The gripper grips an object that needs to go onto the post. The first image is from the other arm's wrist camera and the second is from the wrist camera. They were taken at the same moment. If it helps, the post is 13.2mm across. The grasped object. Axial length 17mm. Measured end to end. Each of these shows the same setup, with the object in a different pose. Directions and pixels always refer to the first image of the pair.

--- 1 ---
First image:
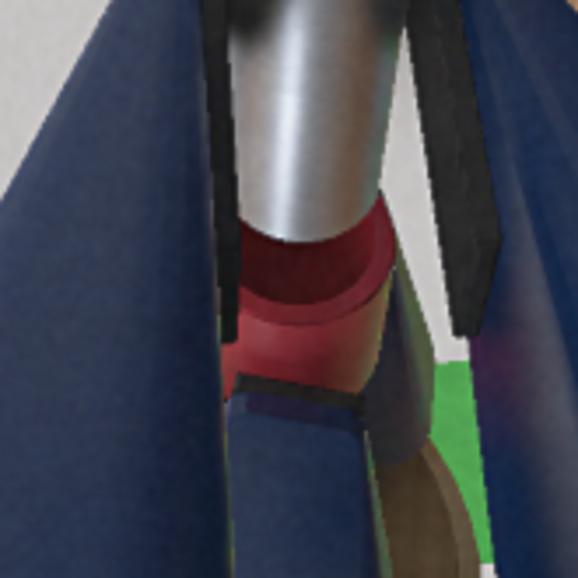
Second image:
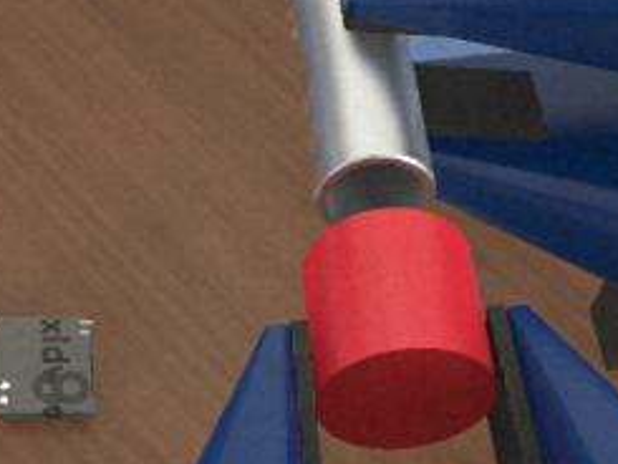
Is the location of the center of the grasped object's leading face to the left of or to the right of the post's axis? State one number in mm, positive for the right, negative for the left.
0.0
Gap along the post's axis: 9.2 mm

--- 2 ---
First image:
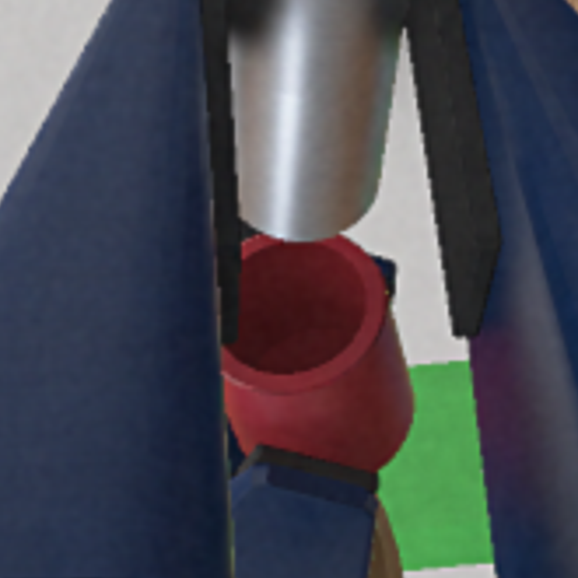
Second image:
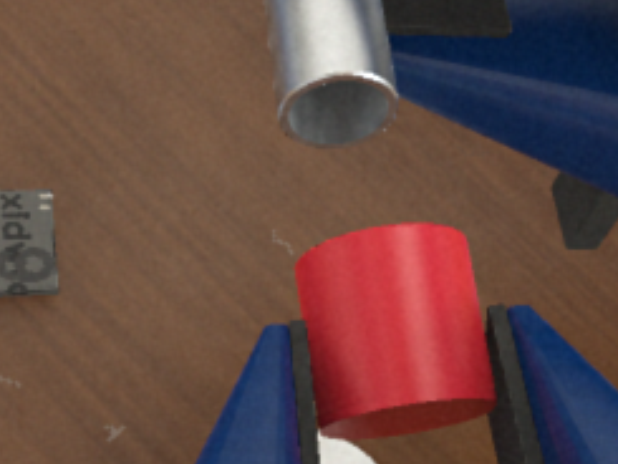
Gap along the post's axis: 18.0 mm
